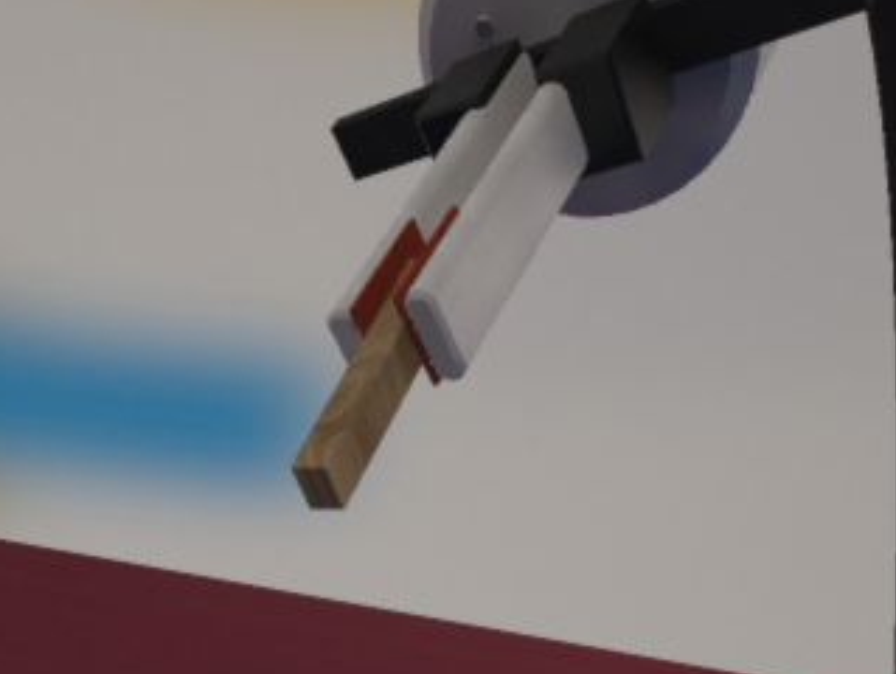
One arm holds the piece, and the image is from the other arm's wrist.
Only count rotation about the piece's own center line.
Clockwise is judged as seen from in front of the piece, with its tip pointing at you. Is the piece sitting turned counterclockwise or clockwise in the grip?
clockwise
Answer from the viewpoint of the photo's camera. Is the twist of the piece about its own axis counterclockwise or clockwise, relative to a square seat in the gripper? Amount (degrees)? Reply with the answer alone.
clockwise, 9°
